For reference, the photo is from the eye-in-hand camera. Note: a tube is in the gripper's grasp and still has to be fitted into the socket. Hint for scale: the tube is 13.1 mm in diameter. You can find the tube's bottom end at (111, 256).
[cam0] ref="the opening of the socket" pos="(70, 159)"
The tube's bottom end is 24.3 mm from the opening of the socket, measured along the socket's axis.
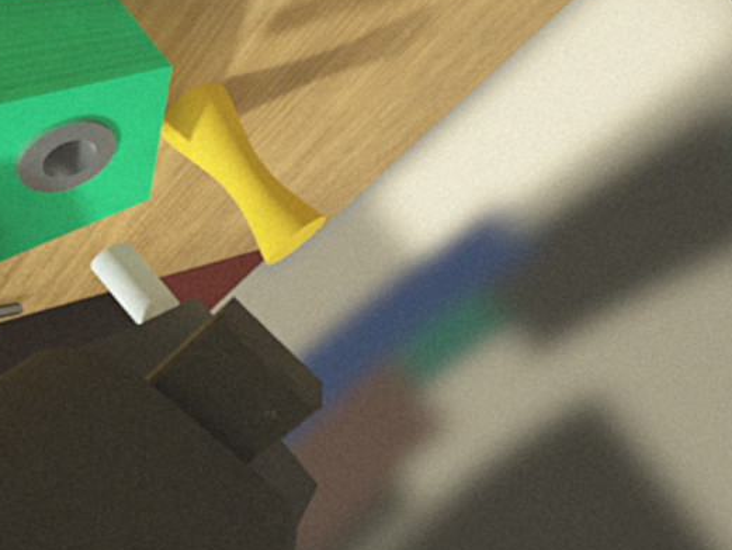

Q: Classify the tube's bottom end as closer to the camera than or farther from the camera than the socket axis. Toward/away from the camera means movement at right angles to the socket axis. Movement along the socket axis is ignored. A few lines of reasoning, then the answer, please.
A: Leading end at (111, 256), socket at (70, 159)
Gap along the axis ≈ 24.3 mm
Pushed straight in, it lands at (60, 194)
Its miss has a component of 26.3 px farther from the camera
Scale that way ≈ 2.05 px/mm
Offset = 26.3 / 2.05 = 12.8 mm
Final answer: Farther
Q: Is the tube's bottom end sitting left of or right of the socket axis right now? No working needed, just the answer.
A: Left
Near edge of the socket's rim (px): (59, 145)
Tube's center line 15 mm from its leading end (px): (143, 294)
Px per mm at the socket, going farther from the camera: 2.2
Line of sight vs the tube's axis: 66 degrees
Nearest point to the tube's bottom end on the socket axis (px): (125, 227)
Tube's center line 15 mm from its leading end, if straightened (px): (143, 294)
